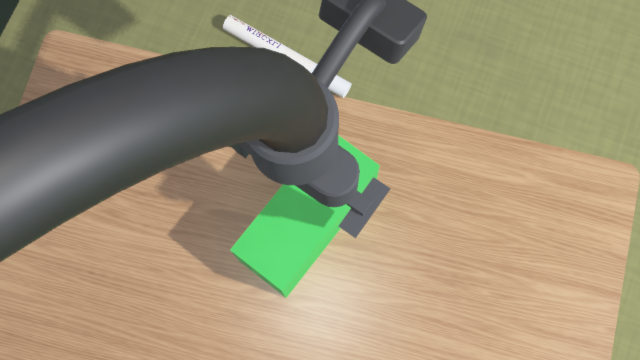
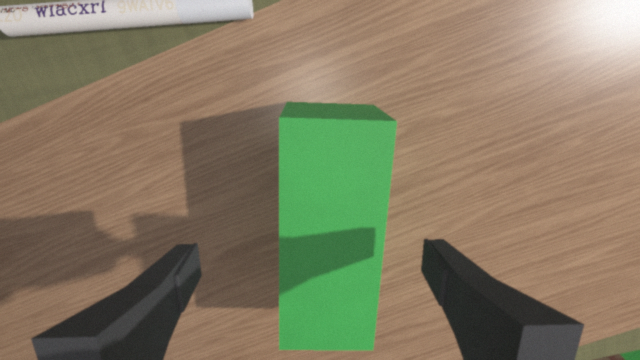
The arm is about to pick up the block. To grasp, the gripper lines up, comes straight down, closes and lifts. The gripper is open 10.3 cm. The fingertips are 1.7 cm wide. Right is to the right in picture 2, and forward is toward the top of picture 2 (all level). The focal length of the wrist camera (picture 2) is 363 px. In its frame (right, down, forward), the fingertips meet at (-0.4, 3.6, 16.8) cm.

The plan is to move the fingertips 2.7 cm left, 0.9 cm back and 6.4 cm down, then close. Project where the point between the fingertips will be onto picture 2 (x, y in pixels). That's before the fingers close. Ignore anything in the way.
(268, 218)

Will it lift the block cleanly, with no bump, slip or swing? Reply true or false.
false
